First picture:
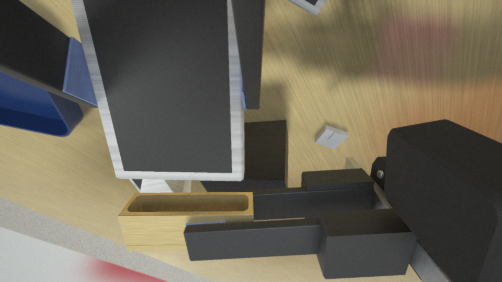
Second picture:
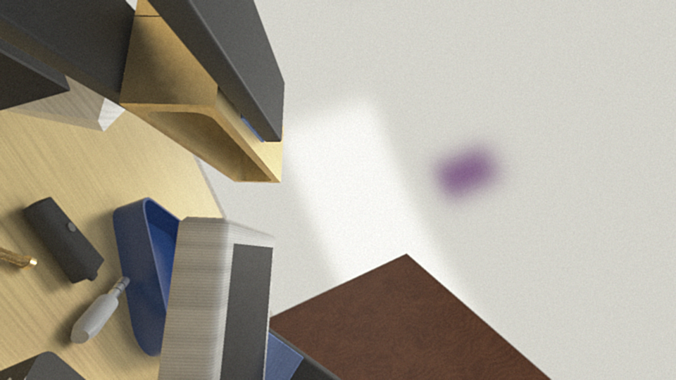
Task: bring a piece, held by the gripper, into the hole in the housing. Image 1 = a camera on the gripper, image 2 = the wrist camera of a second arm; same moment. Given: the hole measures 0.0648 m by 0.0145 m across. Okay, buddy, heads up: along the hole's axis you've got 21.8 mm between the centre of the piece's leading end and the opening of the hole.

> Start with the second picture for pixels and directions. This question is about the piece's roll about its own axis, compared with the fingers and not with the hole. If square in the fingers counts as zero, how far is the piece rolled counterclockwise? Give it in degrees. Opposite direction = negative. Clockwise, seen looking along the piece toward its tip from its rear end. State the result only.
0
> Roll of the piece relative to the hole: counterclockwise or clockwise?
clockwise
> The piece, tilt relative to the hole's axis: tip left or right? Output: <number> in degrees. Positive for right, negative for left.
+1
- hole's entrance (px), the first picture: [190, 202]
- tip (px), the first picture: [182, 175]
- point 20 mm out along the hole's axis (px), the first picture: [186, 171]
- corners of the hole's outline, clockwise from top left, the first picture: [136, 194], [248, 194], [248, 211], [124, 212]
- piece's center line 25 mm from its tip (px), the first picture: [176, 127]
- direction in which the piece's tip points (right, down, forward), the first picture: [-0.01, 0.92, 0.39]
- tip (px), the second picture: [242, 228]
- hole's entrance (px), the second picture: [228, 157]
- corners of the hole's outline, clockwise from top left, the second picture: [139, 111], [207, 112], [273, 181], [238, 180]
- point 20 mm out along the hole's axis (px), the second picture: [221, 221]
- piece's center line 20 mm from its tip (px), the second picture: [235, 298]
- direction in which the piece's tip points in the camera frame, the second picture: [0.04, -0.98, 0.20]
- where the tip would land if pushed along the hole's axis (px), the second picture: [248, 158]
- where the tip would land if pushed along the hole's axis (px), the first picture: [187, 210]
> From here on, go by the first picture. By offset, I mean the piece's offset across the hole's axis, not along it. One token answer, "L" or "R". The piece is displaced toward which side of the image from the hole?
L
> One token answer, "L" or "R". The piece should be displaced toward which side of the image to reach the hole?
R
